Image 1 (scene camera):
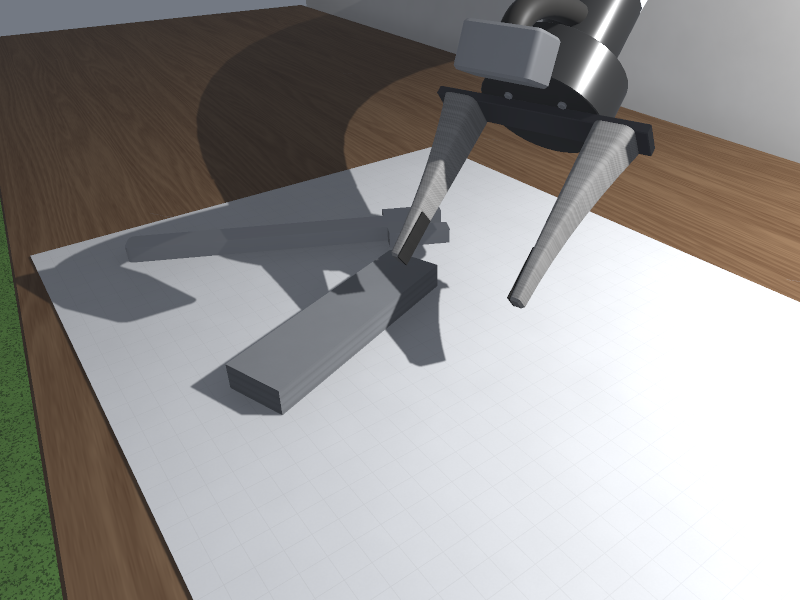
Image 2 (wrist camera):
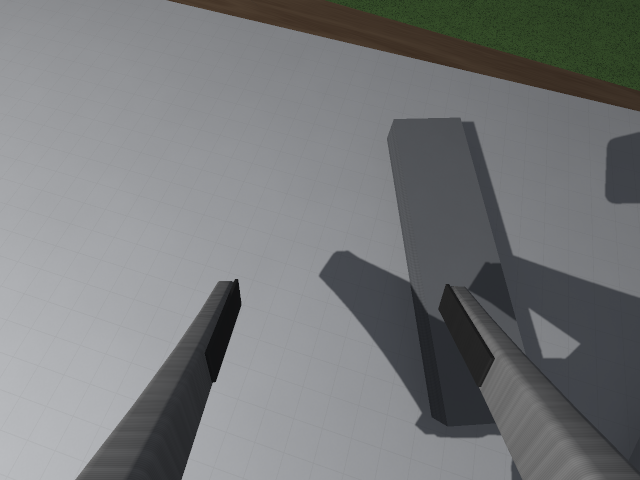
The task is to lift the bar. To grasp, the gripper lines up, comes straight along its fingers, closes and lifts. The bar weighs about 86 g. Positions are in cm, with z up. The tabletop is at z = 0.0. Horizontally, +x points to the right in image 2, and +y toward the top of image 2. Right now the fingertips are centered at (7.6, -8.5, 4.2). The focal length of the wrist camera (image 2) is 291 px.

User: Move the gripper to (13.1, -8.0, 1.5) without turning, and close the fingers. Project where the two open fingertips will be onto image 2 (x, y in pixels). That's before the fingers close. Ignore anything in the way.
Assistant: (377, 291) and (533, 295)

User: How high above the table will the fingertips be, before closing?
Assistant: 1.5 cm

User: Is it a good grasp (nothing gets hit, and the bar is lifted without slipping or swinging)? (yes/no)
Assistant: yes
